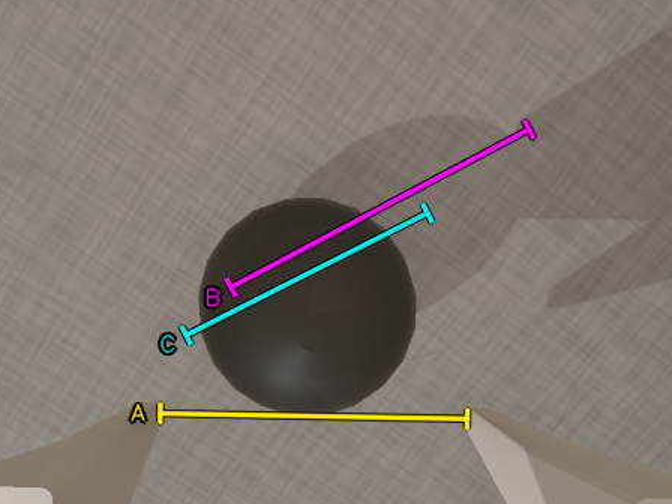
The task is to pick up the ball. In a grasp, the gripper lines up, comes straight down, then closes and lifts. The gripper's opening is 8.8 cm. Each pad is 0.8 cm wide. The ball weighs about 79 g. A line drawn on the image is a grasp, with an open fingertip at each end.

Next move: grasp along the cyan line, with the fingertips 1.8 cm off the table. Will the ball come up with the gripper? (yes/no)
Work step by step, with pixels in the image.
Open fingertips: (186, 335) and (427, 213)
Way in: clear.
The fingers overlap it by 4.5 cm from their tips.
Width at the pads: 6.2 cm
Once gripped, the pads press on it head-on.
Weight: about 79 g
Center of mass: (305, 304), 0.5 cm horizontally from the middle of where it's gripped
The pads can hold that.
Answer: yes
